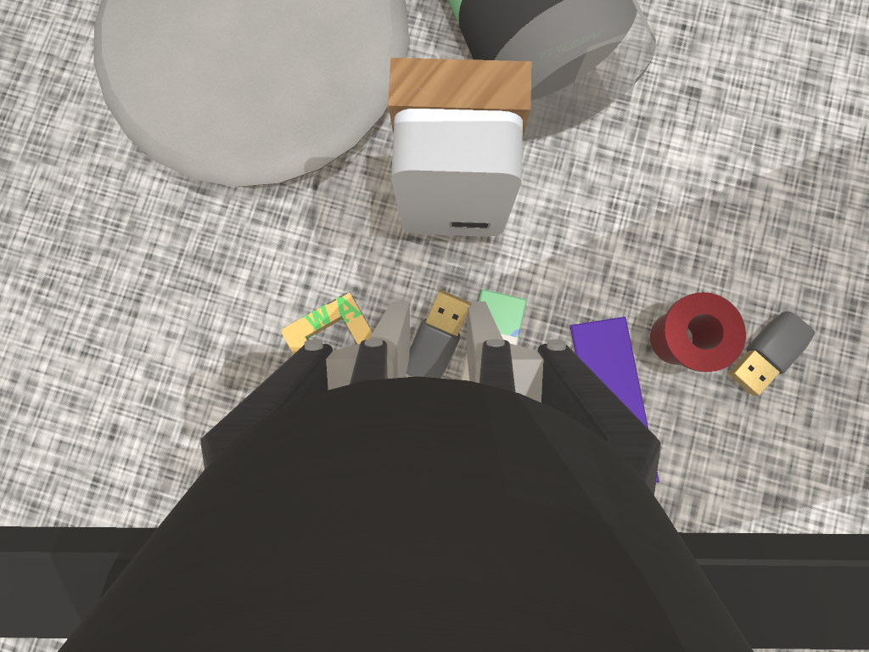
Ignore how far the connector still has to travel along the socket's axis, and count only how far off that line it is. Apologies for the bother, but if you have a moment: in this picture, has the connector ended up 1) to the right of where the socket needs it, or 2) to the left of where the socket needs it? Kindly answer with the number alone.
2
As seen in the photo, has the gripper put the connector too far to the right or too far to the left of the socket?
It has put it too far to the left.
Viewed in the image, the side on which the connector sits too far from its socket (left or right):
Left
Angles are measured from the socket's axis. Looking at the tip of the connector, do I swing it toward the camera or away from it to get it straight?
Away
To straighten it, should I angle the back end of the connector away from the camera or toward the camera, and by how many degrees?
Toward the camera, 26 degrees
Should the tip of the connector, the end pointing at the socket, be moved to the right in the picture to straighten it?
No
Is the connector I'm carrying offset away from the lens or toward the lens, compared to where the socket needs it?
It's offset toward the lens.
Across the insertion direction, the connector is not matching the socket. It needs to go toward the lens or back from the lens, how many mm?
Back from the lens, 4 mm.
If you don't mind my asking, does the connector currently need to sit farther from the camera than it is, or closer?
farther
